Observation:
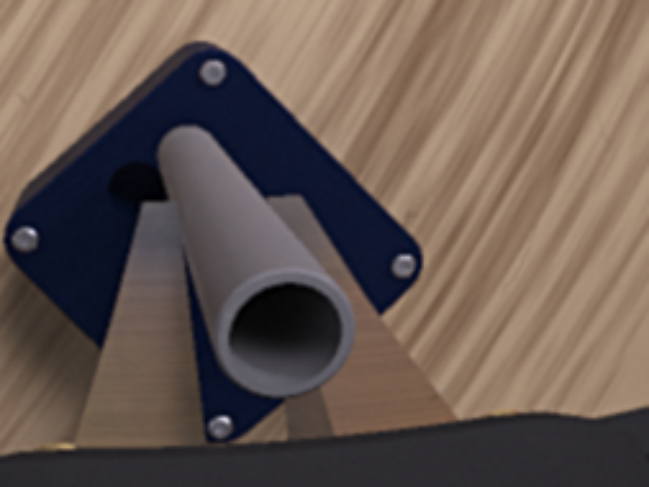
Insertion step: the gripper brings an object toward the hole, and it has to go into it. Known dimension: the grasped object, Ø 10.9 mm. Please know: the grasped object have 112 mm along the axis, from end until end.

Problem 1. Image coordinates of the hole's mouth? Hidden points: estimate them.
(137, 189)
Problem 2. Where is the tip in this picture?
(187, 155)
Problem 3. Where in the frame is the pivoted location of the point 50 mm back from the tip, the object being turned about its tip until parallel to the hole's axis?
(212, 214)
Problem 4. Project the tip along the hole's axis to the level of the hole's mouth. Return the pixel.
(184, 147)
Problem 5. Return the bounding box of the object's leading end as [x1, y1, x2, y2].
[158, 126, 217, 183]
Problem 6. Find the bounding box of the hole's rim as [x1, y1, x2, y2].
[108, 161, 166, 217]
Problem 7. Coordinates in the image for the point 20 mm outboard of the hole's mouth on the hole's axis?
(139, 211)
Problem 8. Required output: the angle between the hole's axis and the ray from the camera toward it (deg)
11 degrees
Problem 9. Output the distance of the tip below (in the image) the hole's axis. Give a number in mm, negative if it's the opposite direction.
-8.3
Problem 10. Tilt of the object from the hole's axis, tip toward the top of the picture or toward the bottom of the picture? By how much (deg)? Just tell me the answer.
down, 2 degrees
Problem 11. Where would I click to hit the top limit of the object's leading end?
(187, 126)
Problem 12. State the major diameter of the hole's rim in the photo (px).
59 px
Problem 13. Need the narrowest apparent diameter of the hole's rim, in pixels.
55 px
